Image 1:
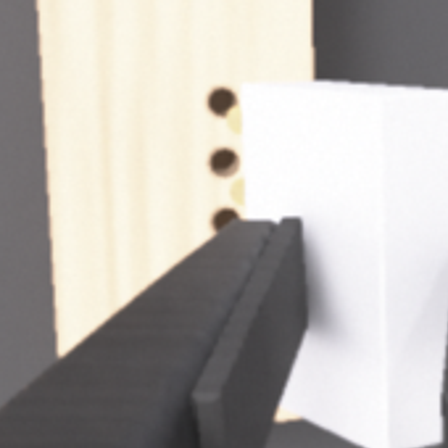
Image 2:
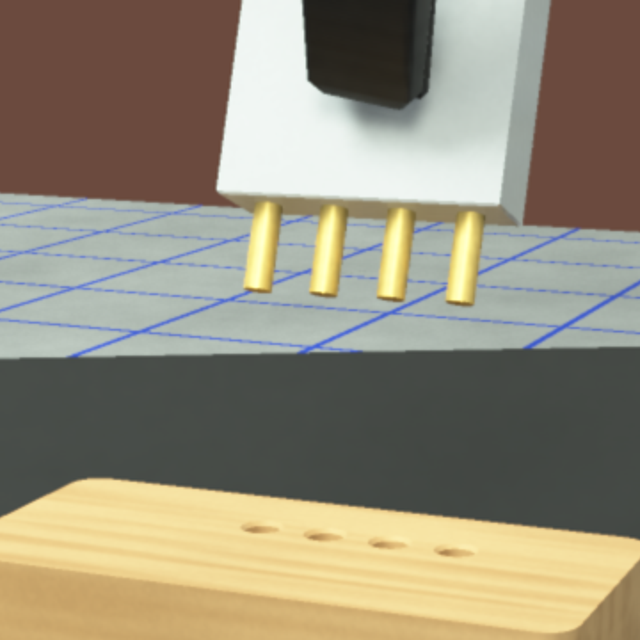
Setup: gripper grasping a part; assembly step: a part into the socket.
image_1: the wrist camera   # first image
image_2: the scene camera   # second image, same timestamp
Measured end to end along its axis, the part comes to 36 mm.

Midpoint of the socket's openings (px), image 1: (226, 193)
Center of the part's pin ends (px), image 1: (243, 226)
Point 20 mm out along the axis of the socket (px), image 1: (238, 215)
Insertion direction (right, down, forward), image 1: [-0.28, -0.18, 0.94]
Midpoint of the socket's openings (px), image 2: (357, 538)
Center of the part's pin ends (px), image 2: (356, 296)
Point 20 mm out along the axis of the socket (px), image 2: (356, 367)
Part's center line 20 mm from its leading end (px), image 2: (380, 119)
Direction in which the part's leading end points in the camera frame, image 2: [-0.13, 0.99, -0.07]
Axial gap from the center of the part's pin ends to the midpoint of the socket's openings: 27.9 mm
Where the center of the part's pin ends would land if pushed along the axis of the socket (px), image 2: (357, 538)
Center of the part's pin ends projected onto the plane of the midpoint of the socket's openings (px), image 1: (226, 193)

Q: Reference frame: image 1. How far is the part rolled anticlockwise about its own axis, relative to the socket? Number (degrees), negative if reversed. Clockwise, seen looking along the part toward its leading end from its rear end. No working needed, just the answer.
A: 1

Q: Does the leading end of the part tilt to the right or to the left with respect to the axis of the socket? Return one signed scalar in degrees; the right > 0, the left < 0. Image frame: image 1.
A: -22

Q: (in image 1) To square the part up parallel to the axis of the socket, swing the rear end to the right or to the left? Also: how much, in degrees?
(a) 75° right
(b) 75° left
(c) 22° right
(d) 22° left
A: d
